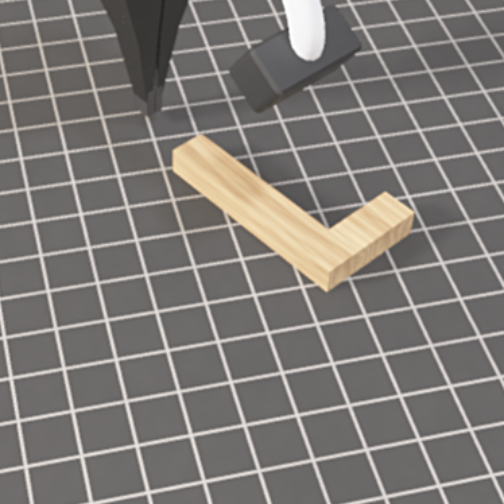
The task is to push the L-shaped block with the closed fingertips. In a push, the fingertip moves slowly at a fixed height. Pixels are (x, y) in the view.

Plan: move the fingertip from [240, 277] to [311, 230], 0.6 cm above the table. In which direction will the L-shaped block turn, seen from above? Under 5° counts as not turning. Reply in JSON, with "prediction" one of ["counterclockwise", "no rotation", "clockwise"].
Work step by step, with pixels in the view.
In the view, it goes mostly right.
The center of mass is at [289, 215].
The push's line passes below the center of mass.
Pushing right, below the center of mass, turns it counterclockwise.
Answer: {"prediction": "counterclockwise"}
